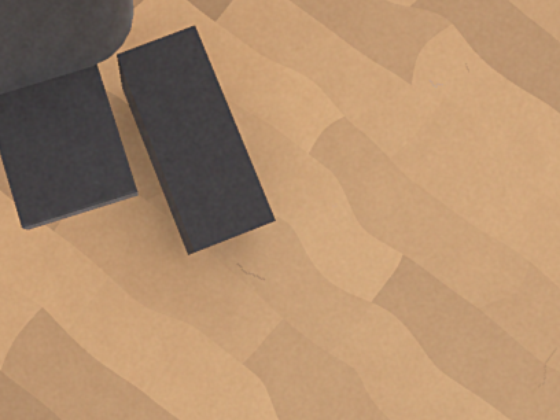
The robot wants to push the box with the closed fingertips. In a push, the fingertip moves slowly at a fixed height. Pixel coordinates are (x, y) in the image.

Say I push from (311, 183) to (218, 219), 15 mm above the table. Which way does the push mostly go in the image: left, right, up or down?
left

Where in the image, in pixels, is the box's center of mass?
(191, 147)

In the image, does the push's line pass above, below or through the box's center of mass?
Below it

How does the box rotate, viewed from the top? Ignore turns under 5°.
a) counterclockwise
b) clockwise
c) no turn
b
